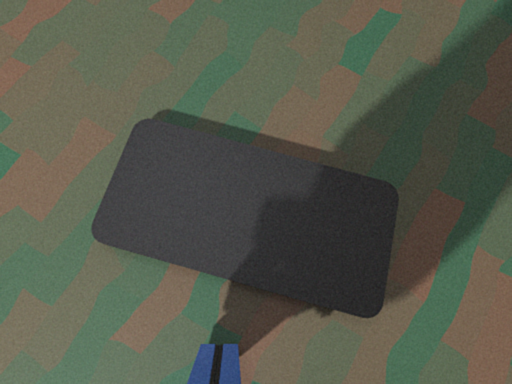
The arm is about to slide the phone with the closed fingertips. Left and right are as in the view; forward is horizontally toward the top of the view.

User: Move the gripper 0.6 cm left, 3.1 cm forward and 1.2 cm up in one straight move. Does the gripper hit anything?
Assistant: No.

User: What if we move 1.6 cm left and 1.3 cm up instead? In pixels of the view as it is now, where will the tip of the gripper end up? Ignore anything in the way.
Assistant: [177, 360]
